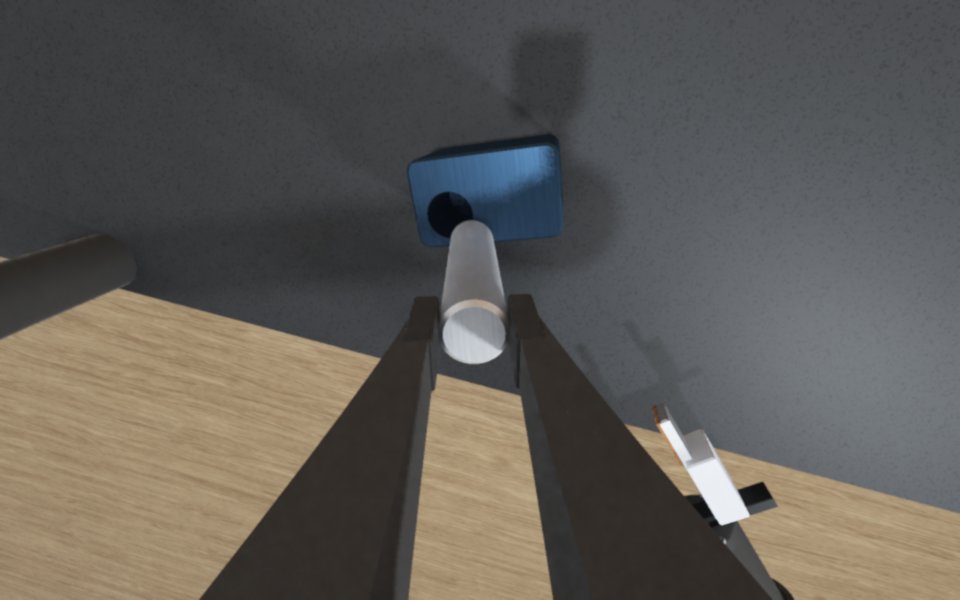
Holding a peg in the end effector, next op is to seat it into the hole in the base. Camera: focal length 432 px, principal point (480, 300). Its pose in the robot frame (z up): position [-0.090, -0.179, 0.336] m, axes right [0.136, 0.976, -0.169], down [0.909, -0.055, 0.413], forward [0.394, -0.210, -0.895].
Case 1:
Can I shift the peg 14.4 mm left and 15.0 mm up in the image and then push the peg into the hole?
No. Swing the peg's tail end 11° left, pivoting on its tip. Then make that move, and guide it straight in.

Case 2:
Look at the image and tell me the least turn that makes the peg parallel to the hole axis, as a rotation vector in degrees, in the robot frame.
[11, 0, 0]

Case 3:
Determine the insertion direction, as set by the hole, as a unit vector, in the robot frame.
[0.00, 0.00, -1.00]
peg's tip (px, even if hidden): (471, 240)
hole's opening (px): (450, 215)
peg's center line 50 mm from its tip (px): (472, 266)
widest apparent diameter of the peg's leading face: 36 px
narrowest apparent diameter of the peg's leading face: 35 px
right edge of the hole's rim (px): (473, 216)
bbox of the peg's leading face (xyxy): [453, 222, 489, 257]
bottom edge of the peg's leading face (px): (472, 257)
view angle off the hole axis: 19°
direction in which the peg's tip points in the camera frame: [-0.02, -0.40, 0.92]
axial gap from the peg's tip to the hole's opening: 2.4 mm
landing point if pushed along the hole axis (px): (472, 239)
